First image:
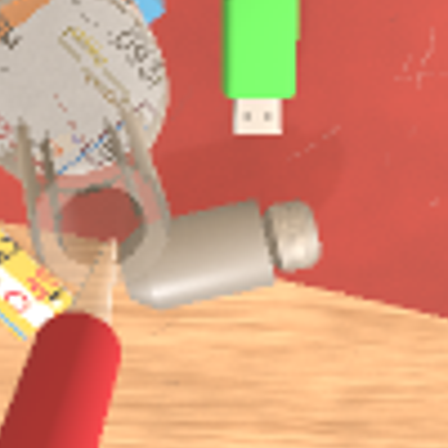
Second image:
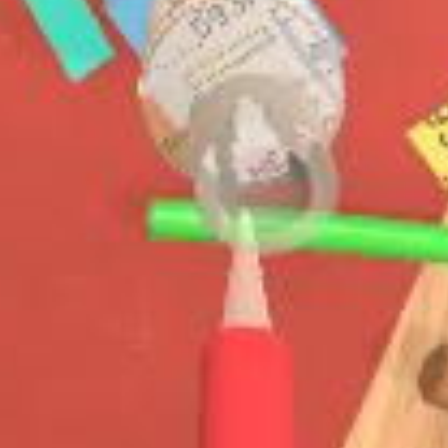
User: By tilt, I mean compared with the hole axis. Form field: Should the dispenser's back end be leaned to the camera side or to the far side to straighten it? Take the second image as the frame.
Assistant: The back end should be leaned 13° to the camera side.
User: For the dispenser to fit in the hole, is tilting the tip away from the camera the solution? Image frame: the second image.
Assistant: Yes
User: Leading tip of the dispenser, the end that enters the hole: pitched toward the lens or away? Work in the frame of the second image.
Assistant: Toward the lens
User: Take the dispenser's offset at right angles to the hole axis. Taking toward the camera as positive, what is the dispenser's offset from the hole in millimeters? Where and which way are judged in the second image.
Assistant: 1.2 mm
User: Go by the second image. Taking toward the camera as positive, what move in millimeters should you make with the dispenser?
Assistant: -1.2 mm
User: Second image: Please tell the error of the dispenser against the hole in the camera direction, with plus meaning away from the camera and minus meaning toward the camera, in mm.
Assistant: -1.2 mm
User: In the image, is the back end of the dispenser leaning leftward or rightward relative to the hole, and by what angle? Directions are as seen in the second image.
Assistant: Leftward, 6°
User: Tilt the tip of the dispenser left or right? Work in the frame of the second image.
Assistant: Left
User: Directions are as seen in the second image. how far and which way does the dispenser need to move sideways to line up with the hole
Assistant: 3.3 mm right
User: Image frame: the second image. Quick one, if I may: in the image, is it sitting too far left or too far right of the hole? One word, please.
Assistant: left
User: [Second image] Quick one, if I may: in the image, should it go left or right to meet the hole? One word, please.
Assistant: right
